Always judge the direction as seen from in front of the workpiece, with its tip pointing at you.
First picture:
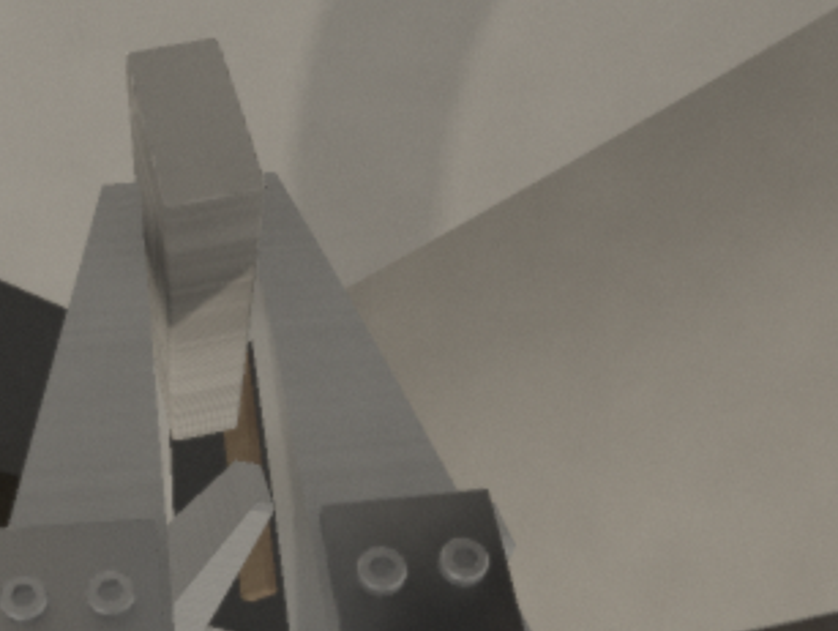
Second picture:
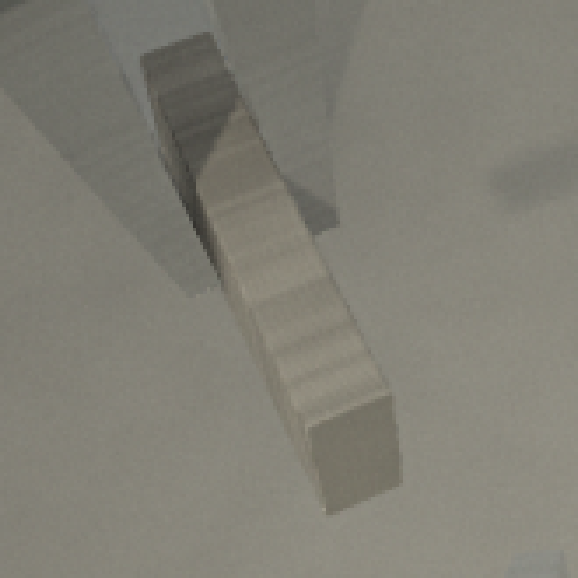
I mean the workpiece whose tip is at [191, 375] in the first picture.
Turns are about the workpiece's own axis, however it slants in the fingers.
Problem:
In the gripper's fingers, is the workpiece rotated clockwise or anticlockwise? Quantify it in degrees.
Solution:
Clockwise, 8°

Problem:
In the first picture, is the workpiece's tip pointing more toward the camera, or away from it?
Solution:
Away

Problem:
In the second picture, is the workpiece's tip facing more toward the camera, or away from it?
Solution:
Toward
